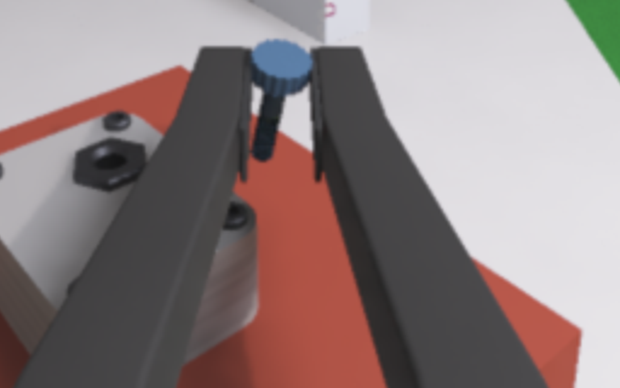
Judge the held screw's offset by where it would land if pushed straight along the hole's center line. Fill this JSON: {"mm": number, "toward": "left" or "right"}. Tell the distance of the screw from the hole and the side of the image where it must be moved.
{"mm": 31, "toward": "left"}
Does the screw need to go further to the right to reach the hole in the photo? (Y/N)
N
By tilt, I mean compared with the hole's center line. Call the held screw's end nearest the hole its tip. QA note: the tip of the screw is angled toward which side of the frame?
Left
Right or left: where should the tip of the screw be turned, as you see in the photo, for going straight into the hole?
right
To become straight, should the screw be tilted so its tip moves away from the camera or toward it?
It should be tilted so its tip moves toward the camera.
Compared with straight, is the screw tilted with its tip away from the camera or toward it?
It's tilted with its tip away from the camera.
